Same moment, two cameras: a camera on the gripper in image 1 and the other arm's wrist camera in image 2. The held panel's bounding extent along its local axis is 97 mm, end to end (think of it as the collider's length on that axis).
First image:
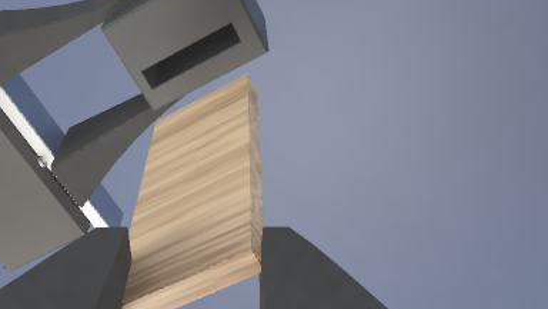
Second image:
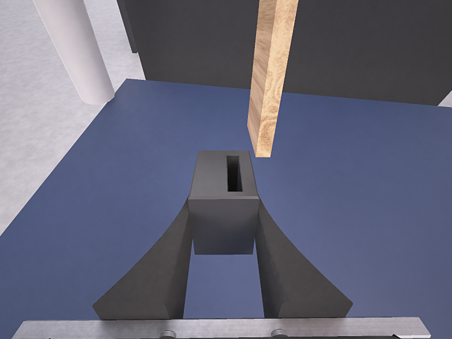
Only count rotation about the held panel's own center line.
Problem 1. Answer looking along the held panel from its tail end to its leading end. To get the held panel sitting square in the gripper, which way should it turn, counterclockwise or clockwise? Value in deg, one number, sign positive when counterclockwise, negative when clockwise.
-29
